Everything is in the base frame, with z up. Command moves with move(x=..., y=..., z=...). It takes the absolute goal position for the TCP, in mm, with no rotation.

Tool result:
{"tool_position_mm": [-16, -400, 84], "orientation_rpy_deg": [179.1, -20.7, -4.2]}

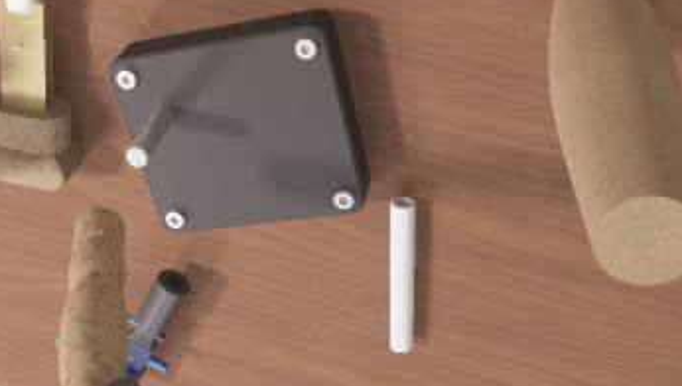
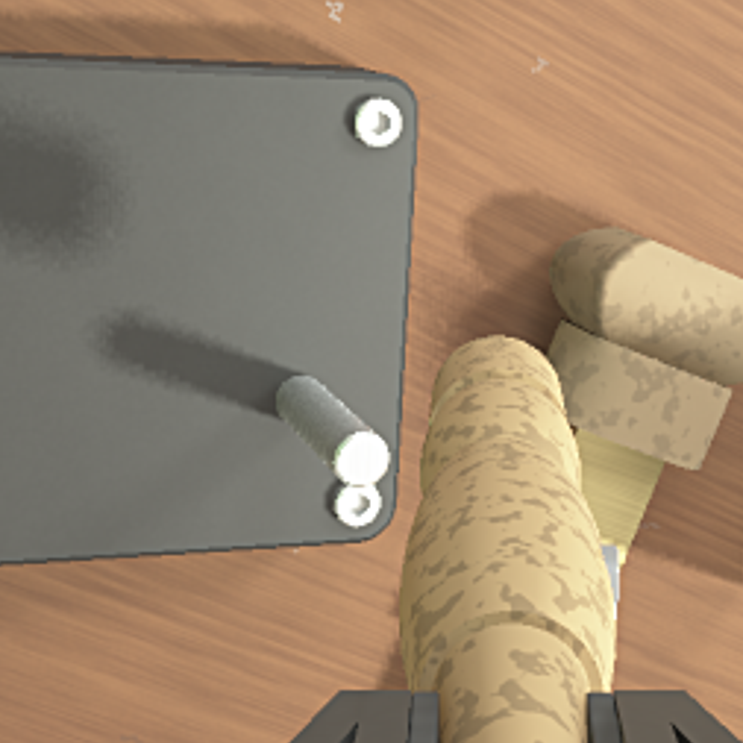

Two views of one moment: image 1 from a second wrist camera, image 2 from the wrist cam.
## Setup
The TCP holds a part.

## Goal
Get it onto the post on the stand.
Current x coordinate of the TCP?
-16 mm

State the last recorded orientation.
[179.1, -20.7, -4.2]
